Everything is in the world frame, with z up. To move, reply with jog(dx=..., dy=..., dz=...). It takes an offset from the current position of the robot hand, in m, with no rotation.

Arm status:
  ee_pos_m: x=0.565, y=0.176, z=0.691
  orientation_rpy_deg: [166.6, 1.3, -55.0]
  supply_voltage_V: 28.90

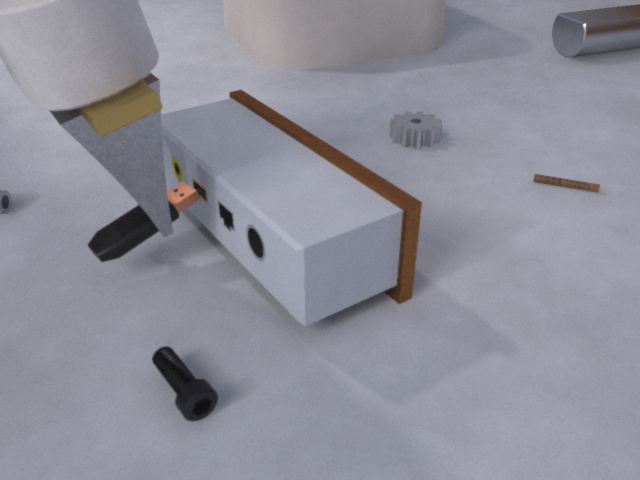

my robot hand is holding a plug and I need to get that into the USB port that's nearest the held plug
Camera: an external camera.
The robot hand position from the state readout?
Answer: x=0.565, y=0.176, z=0.691
